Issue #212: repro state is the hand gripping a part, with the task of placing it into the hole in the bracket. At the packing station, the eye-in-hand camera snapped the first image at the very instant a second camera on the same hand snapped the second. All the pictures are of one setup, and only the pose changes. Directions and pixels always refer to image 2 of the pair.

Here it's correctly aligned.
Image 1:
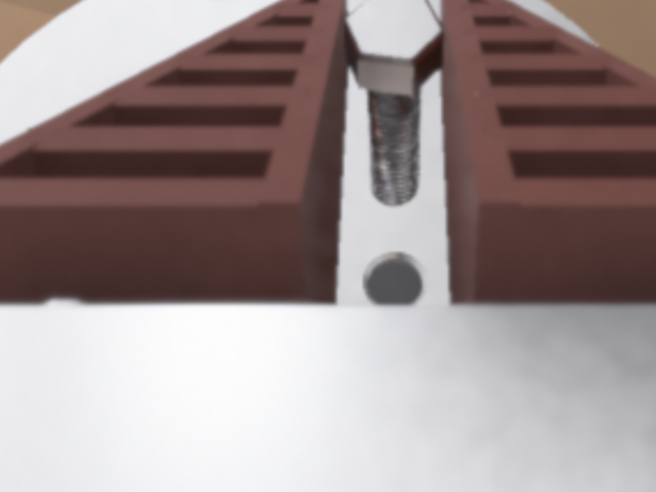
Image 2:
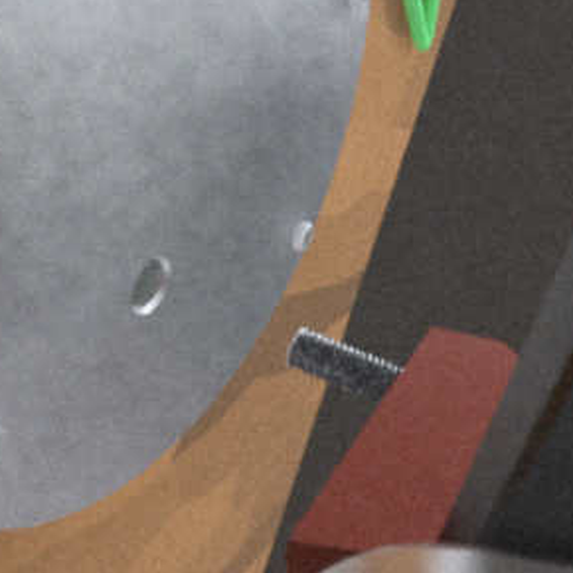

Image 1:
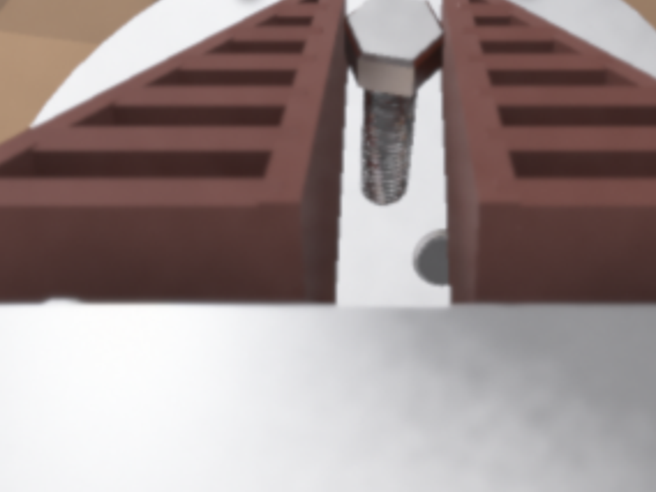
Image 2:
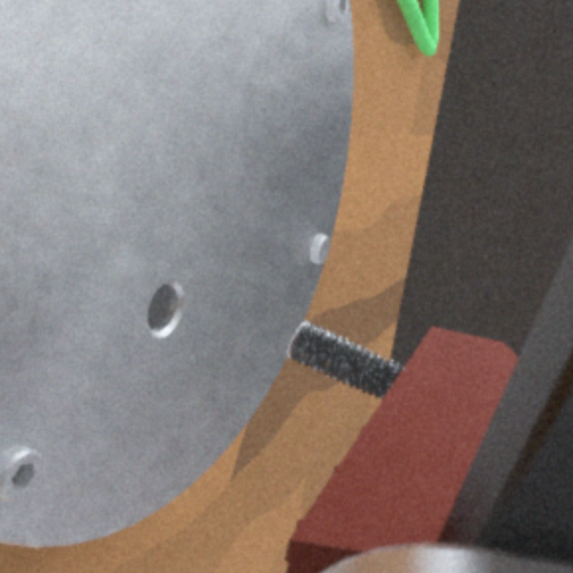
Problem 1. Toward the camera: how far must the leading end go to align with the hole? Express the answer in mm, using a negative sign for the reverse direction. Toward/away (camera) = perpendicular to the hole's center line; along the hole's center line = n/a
-5.4

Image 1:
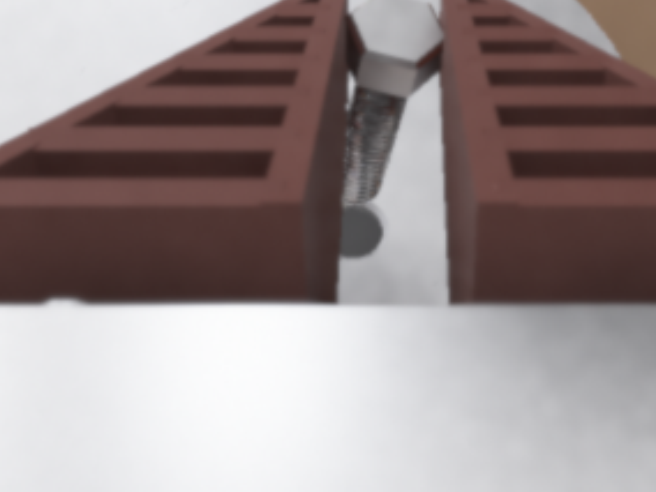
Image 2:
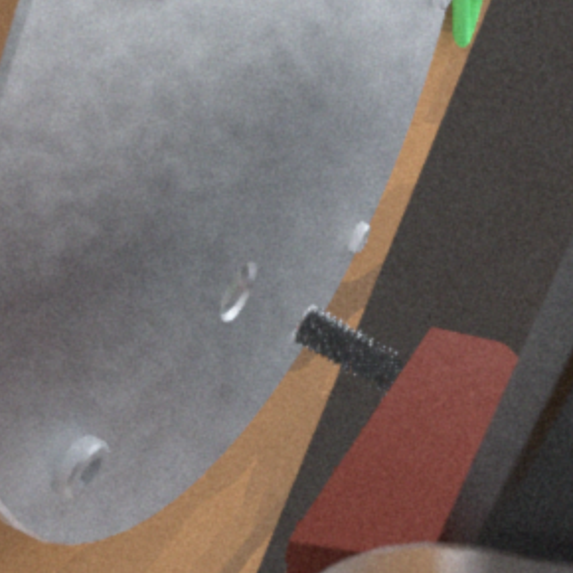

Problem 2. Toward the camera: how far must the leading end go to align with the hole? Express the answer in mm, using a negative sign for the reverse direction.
0.0

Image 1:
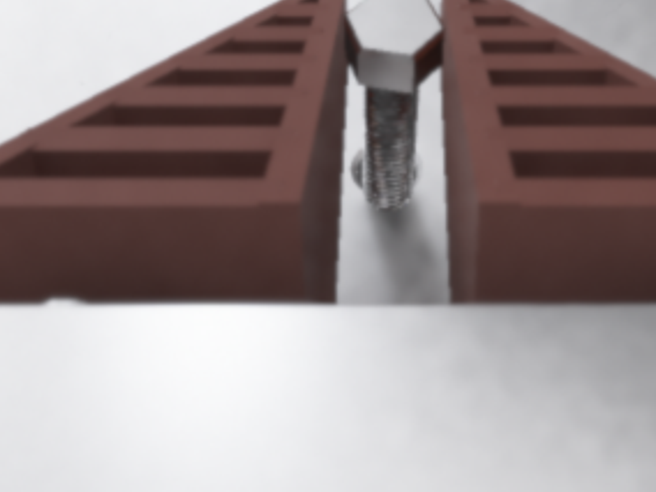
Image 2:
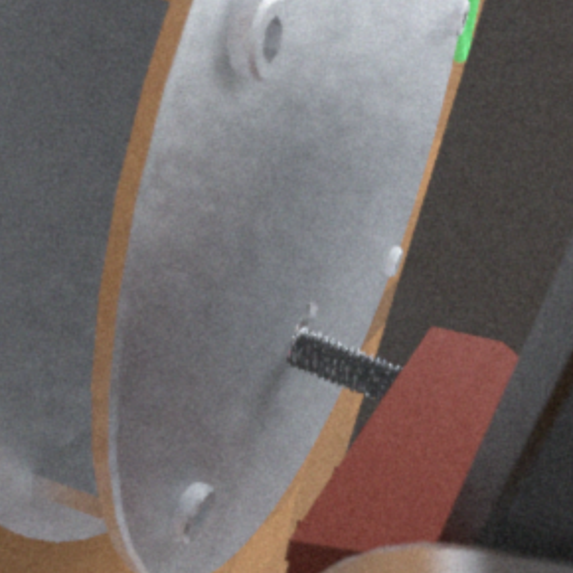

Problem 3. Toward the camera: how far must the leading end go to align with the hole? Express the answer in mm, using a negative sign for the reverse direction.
-2.6

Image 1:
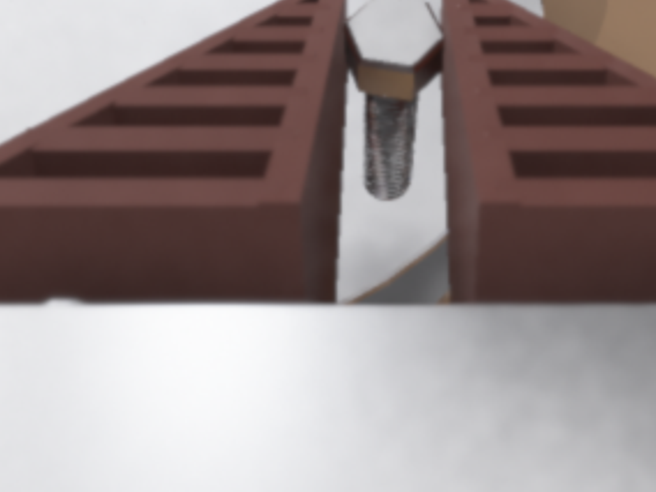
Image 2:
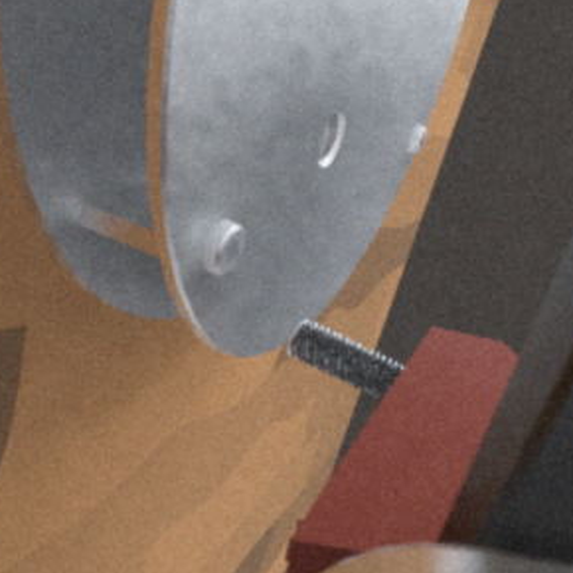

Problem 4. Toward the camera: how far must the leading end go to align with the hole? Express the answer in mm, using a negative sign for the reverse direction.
-10.5
